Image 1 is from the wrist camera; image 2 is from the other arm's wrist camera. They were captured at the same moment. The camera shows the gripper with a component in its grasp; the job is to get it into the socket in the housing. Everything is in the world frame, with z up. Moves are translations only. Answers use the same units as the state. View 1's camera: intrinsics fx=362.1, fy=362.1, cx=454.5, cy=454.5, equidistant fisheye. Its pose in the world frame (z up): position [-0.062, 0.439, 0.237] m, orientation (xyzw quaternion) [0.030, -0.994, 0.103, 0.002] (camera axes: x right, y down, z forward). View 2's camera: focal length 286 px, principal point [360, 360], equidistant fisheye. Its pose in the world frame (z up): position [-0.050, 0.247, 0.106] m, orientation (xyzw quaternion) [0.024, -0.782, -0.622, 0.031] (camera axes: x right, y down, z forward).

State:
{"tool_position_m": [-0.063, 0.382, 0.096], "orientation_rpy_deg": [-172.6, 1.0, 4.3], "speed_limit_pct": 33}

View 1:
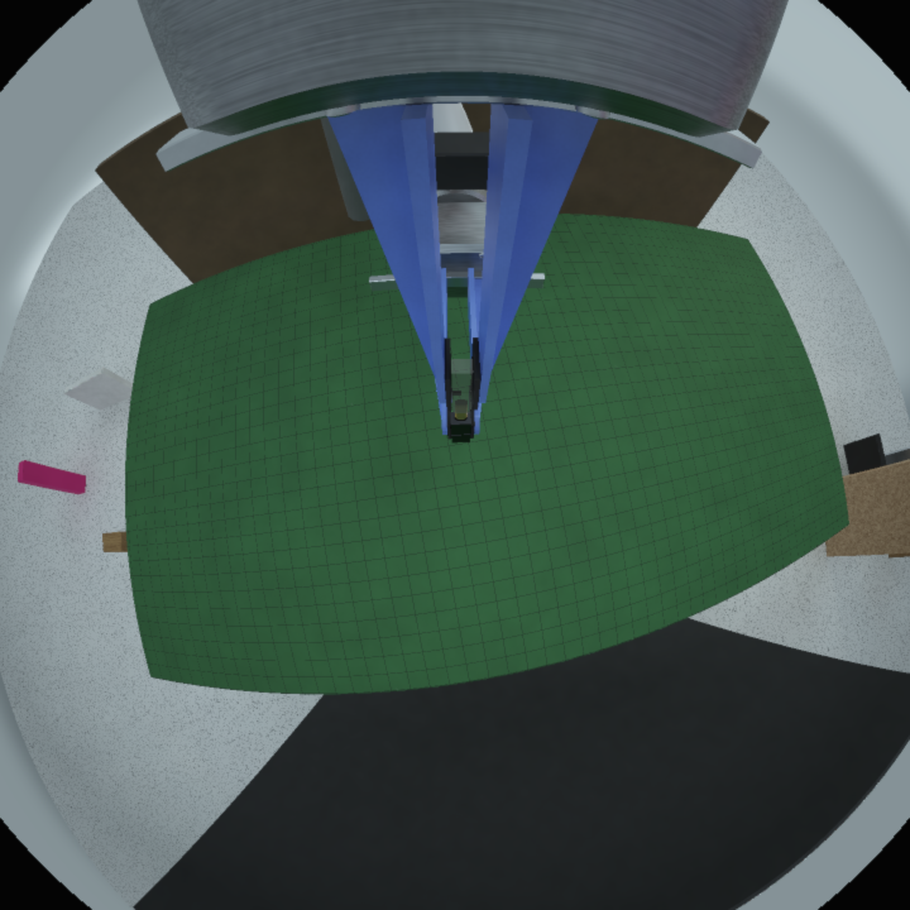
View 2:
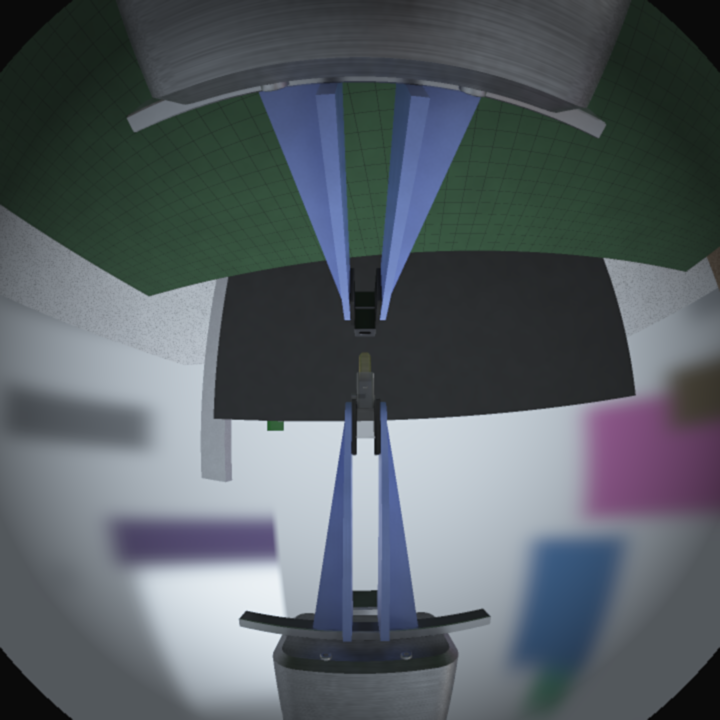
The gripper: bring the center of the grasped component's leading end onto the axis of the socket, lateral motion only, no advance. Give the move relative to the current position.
[0.000, -0.005, -0.001]
